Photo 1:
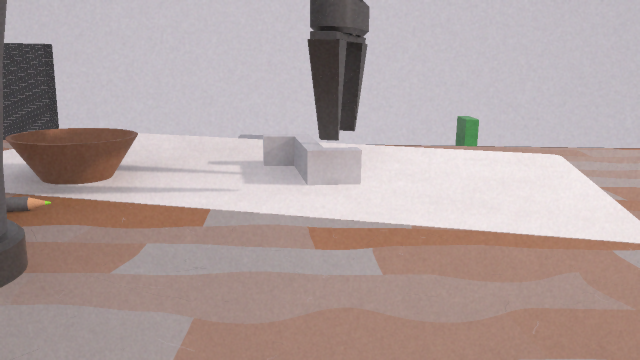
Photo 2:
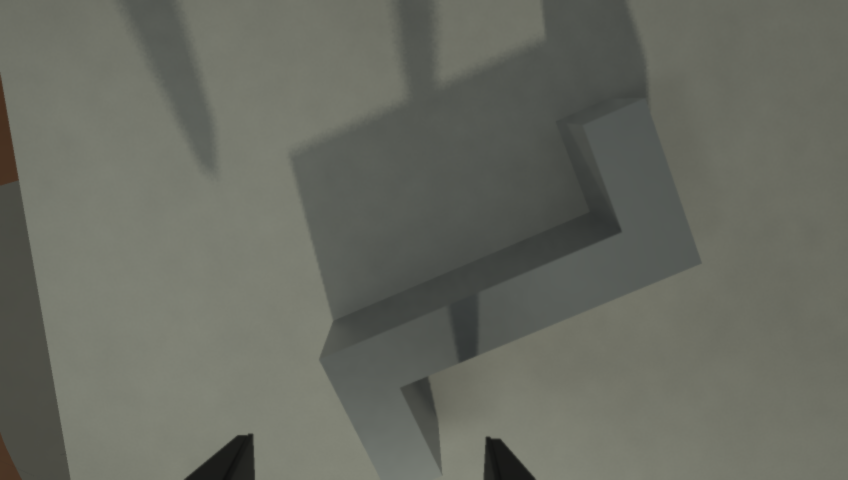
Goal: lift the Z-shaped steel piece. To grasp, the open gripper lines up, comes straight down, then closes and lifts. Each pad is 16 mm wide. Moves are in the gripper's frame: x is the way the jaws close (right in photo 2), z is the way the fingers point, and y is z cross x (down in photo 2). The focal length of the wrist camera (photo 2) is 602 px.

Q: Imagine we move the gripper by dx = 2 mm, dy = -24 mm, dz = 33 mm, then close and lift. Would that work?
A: No.

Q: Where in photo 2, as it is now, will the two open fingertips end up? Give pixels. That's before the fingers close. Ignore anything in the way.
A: (286, 330) and (483, 333)

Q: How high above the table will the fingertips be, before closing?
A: 11 mm

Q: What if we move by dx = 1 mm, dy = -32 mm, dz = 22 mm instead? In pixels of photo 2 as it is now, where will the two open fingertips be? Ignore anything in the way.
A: (273, 320) and (484, 324)

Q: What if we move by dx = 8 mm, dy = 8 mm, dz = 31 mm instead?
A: (302, 428) and (495, 431)

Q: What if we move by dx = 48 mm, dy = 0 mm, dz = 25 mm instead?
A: (427, 415) and (625, 418)
